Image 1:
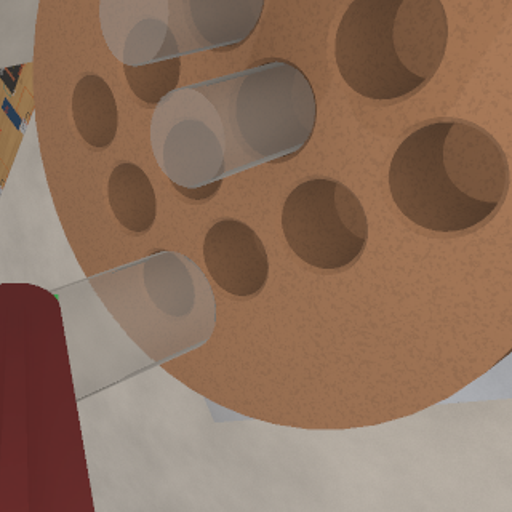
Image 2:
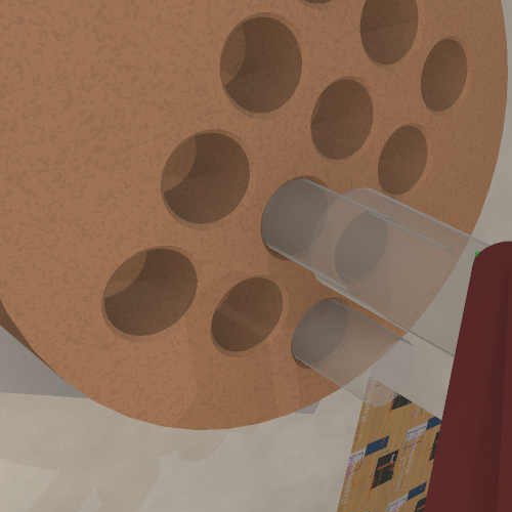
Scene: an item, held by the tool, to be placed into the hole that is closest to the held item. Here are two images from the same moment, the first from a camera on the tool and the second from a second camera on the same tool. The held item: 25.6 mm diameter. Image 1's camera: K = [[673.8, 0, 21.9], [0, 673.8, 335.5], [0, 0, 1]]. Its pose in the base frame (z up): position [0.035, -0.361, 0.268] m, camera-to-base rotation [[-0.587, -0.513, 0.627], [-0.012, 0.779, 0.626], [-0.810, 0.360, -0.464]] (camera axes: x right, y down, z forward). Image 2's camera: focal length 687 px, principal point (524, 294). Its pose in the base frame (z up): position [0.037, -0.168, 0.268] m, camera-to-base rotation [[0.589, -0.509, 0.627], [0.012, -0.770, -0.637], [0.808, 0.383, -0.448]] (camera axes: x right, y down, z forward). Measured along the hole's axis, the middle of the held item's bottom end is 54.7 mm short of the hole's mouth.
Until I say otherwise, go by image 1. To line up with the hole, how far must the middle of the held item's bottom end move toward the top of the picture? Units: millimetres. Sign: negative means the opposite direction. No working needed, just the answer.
1.7
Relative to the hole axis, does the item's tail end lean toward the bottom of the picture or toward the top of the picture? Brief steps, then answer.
Tip at (179, 299)
30 mm back along its center line: (86, 336)
If it were straight, that would be at (87, 343)
The difference has a component of 6.6 px toward the top of the picture
At about 4.36 px/mm, that's 6.6 / 4.36 = 1.5 mm
Its tail end leans asin(1.5 / 30) = 3° that way, so its tip points toward the bottom of the picture
Final answer: up
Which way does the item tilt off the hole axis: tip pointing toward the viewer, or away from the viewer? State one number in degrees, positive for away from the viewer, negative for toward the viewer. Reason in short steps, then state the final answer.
Tip at (179, 299)
30 mm back along its center line: (86, 336)
If it were straight, that would be at (87, 343)
The difference has a component of 1.3 px toward the viewer
At about 2.34 px/mm, that's 1.3 / 2.34 = 0.6 mm
Its tail end leans asin(0.6 / 30) = 1° that way, so its tip points away from the viewer
Final answer: 1
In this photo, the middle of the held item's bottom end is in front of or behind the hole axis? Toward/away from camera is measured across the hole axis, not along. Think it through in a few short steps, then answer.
Image 1: tip at (179, 299), hole at (318, 226)
Image 2: tip at (348, 236), hole at (211, 180)
Let g be the gap along the axis, d the offset away from image 1's camera, and s the offset downward in image 1
s ≈ 1.7 mm
In image 1 it looks 35.7 mm out along the axis: 0.61 g + 0.8 d - 0.01 s = 35.7
In image 2 it looks -3.0 mm across the axis (down is positive): -0.99 d + 0.13 s = -3.0
Solving: g = 54.3 mm, d = 3.3 mm
Final answer: behind
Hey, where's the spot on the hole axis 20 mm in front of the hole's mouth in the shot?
(273, 247)
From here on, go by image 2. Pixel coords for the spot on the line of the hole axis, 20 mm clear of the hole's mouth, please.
(257, 204)
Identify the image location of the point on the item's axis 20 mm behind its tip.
(411, 269)
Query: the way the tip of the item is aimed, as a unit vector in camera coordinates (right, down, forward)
[-0.82, -0.41, 0.40]
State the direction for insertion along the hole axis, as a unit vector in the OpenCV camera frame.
[-0.81, -0.38, 0.45]
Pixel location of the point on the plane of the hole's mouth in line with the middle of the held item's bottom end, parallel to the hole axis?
(211, 168)
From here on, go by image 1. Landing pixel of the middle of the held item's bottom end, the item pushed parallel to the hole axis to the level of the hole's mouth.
(312, 236)
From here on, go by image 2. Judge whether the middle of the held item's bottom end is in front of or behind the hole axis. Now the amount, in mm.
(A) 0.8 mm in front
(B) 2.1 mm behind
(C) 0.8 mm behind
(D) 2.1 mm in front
D
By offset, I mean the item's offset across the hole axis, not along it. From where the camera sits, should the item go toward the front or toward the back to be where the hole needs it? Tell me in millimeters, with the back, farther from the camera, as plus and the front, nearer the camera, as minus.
+2.1 mm
